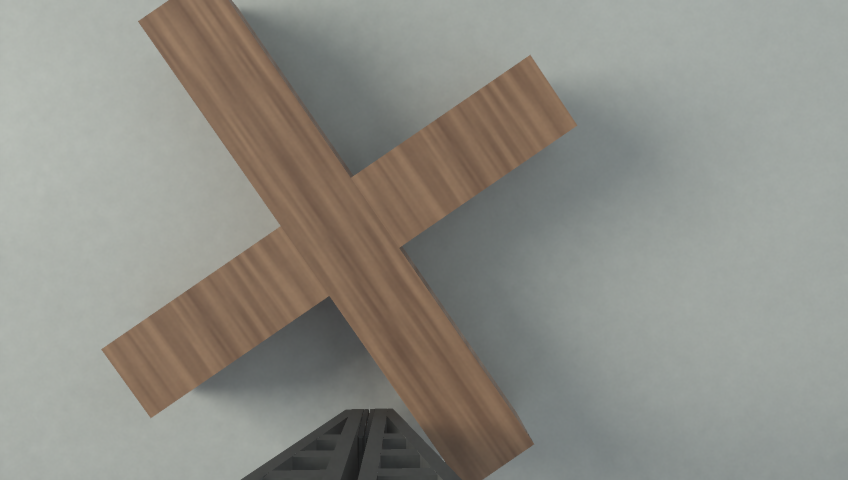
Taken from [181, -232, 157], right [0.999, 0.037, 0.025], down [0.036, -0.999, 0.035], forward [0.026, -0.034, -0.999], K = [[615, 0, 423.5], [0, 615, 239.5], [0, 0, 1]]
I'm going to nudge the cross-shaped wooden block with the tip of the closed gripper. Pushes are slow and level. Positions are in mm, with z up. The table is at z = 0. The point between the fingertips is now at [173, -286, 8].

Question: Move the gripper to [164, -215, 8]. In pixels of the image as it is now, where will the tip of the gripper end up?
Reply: [341, 142]

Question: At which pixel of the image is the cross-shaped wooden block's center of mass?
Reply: [345, 235]

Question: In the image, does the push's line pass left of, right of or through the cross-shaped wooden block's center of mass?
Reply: Through it

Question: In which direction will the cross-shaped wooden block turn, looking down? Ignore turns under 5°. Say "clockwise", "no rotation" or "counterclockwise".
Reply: no rotation
